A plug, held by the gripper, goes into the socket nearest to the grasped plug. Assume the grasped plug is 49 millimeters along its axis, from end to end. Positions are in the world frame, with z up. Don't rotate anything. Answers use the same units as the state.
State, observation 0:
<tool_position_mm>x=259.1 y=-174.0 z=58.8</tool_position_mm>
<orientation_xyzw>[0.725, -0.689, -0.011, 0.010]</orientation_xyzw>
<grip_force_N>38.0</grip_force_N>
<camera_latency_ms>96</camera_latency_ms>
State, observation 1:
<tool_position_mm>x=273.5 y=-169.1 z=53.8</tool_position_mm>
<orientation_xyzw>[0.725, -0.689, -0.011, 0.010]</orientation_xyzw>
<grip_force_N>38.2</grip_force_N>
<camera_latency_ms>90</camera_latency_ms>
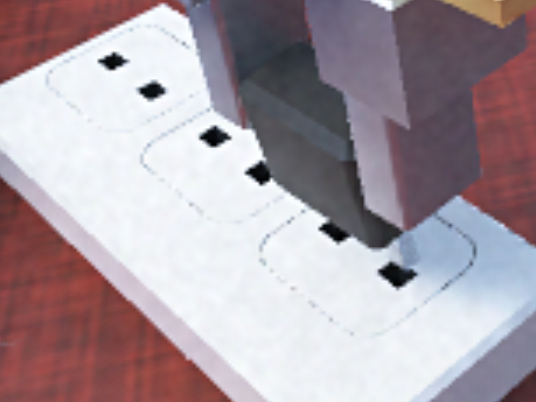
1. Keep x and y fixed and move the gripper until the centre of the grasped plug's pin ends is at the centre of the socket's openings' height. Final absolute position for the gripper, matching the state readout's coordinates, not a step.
x=273.5 y=-169.1 z=51.4
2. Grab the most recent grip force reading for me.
38.2 N
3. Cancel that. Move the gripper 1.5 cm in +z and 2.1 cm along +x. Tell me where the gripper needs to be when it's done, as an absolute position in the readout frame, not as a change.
x=294.5 y=-169.1 z=68.8
